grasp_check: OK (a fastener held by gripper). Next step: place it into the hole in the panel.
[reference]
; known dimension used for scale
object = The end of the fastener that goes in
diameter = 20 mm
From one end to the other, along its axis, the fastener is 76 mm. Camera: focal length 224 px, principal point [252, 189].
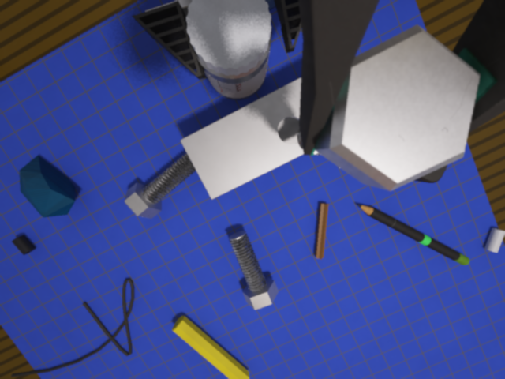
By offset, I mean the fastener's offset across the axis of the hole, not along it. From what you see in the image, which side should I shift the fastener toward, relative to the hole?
The left
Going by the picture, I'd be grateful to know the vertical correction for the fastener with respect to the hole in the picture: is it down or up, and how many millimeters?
Up, 8.4 mm
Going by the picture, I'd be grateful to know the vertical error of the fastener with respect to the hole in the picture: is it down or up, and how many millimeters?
Down, 8.4 mm
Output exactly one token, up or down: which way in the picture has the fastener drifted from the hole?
down
